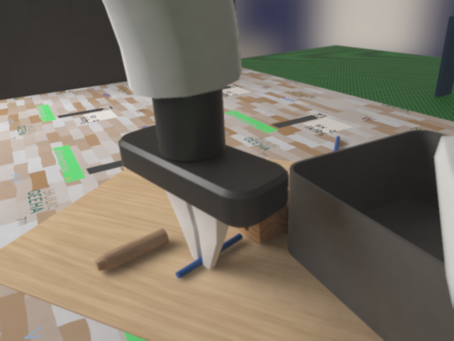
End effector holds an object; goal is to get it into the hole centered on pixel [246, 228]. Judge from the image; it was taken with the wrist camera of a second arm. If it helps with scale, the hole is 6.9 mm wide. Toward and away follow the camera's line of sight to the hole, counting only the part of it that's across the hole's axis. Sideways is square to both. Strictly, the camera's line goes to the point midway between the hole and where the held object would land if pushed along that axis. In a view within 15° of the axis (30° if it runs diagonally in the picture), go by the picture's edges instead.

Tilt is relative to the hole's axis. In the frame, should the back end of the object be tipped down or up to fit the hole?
up
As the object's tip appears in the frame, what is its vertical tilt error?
Tip tilted up
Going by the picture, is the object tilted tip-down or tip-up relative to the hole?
tip-up
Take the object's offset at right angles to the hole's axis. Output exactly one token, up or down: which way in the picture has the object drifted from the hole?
down
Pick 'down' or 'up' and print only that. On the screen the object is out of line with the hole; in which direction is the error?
down
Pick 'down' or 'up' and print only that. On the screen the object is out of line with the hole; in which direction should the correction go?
up
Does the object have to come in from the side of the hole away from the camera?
Yes
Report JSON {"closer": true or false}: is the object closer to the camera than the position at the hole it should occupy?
{"closer": false}
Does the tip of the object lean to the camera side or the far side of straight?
It leans to the far side, by 6°.
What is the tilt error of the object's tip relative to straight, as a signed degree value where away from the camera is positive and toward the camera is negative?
+6°
